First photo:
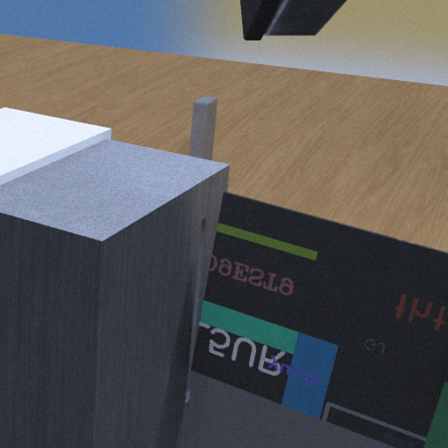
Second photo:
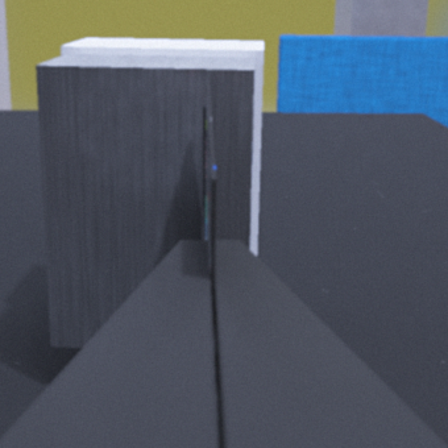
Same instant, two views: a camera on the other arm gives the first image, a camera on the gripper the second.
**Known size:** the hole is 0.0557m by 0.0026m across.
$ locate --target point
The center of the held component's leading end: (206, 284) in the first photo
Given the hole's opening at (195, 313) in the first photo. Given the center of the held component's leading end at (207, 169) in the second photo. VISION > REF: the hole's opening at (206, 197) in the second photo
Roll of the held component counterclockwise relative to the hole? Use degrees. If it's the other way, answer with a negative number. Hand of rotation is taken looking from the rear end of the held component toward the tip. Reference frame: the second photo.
0
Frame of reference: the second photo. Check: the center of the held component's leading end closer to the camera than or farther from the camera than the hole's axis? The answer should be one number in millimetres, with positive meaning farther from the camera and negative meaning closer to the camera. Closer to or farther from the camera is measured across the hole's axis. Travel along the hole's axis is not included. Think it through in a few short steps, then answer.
The second photo: tip at (207, 169), hole at (206, 197)
The first photo: tip at (206, 284), hole at (195, 313)
Let g be the gap along the axis, d the offset away from the second photo's camera, and s the offset to the right in the second photo
s ≈ -2.1 mm
In the second photo it looks -8.1 mm out along the axis: 0.28 g + 0.96 d + 0.02 s = -8.1
In the first photo it looks 0.6 mm out along the axis: 0.93 g + 0.09 d + 0.34 s = 0.6
Solving: g = 2.3 mm, d = -9.1 mm
=> -9.1
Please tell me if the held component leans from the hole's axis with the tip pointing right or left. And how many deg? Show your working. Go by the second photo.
Tip at (207, 169)
50 mm back along its center line: (209, 235)
If it were straight, that would be at (191, 219)
The difference has a component of 21.9 px right
At about 4.21 px/mm, that's 21.9 / 4.21 = 5.2 mm
Its rear end leans asin(5.2 / 50) = 6° that way, so its tip points left
=> left, 6°
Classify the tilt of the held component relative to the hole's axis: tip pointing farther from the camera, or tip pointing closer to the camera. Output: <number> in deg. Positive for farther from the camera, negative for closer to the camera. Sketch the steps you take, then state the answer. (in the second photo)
Tip at (207, 169)
50 mm back along its center line: (209, 235)
If it were straight, that would be at (191, 219)
The difference has a component of 11.0 px farther from the camera
At about 3.98 px/mm, that's 11.0 / 3.98 = 2.8 mm
Its rear end leans asin(2.8 / 50) = 3° that way, so its tip points closer to the camera
=> -3
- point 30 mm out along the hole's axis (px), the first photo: (303, 348)
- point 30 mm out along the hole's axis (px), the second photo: (197, 227)
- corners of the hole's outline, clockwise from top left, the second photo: (202, 107), (211, 107), (209, 281), (201, 280)
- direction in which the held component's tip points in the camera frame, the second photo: [-0.02, -0.35, 0.94]
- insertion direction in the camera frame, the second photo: [0.06, -0.28, 0.96]
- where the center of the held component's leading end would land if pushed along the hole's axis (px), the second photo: (207, 167)
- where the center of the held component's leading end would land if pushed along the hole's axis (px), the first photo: (198, 282)
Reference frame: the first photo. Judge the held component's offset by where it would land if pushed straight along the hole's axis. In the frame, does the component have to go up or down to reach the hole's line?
It has to go down in the frame.
